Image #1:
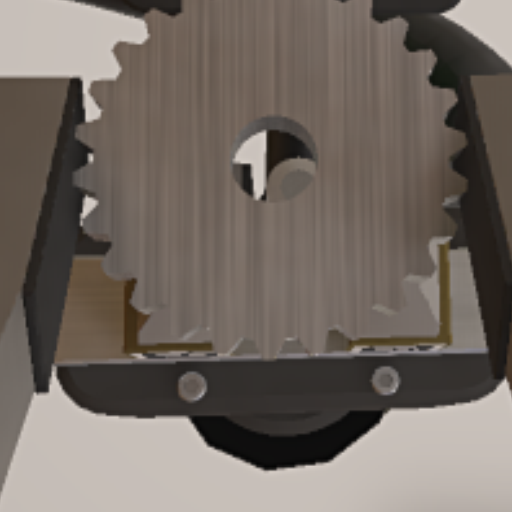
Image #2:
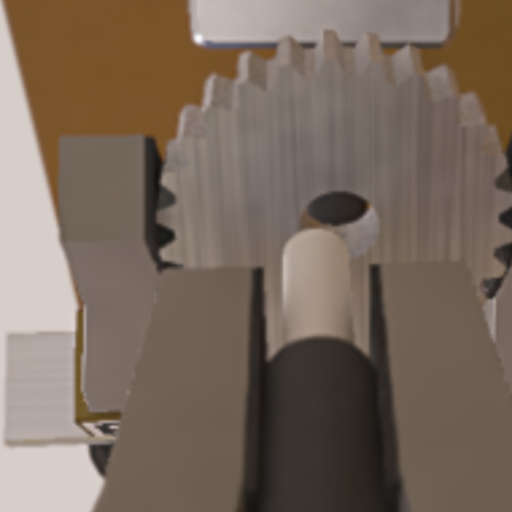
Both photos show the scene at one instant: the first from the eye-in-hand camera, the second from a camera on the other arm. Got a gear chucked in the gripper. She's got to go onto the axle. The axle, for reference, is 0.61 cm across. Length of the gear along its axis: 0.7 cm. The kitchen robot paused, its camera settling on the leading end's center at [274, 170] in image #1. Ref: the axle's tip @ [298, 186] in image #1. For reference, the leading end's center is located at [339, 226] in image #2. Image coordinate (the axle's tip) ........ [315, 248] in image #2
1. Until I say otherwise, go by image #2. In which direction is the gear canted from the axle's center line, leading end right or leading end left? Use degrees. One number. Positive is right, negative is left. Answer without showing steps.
0.1

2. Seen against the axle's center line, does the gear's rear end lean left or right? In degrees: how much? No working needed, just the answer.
0.1° left

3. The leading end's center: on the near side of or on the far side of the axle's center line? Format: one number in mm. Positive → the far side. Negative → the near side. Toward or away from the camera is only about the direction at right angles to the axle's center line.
-1.1

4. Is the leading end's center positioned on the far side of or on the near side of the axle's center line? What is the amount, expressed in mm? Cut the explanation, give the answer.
1.1 mm to the near side
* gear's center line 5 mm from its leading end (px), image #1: [274, 162]
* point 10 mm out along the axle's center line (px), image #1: [300, 166]
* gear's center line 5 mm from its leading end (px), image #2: [337, 202]
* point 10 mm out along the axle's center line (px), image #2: [314, 197]
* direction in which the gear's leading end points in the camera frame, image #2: [0.11, 0.50, -0.86]
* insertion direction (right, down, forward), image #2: [0.11, 0.53, -0.84]
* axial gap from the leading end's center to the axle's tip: 2.1 mm
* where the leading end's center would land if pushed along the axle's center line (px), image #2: [339, 238]
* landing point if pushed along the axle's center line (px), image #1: [274, 175]

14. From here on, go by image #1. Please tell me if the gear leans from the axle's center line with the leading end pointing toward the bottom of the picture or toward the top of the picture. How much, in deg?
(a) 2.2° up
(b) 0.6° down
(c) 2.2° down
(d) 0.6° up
a

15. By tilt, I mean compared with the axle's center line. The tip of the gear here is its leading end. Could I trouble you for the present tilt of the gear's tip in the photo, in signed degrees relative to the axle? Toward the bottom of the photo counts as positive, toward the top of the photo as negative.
-2.2°
